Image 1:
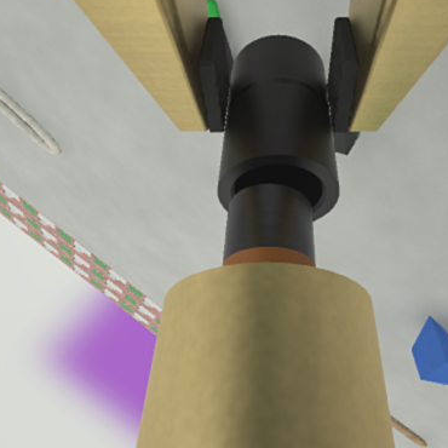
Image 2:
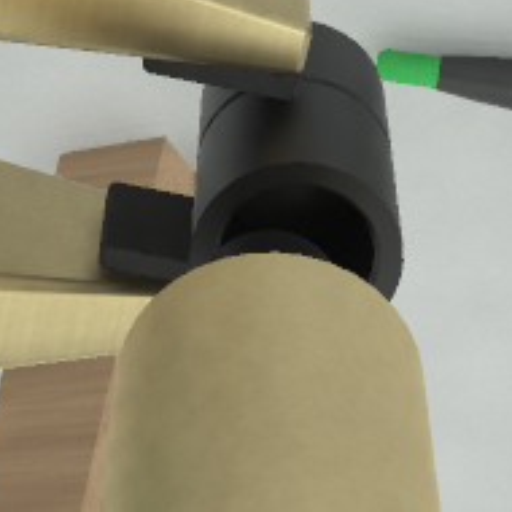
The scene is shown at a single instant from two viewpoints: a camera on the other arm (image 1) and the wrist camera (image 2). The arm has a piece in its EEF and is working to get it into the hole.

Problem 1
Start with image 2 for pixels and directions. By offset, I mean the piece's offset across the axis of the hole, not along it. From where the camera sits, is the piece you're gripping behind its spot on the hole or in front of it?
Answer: Behind
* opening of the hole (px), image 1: [278, 195]
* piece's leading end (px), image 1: [270, 208]
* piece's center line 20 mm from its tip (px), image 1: [267, 360]
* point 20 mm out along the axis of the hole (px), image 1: [278, 331]
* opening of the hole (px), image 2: [296, 257]
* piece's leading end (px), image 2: [269, 288]
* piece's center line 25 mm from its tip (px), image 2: [269, 473]
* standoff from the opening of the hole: 3.8 mm
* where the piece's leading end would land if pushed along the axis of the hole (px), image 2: [269, 264]
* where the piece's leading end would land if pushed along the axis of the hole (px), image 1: [270, 186]
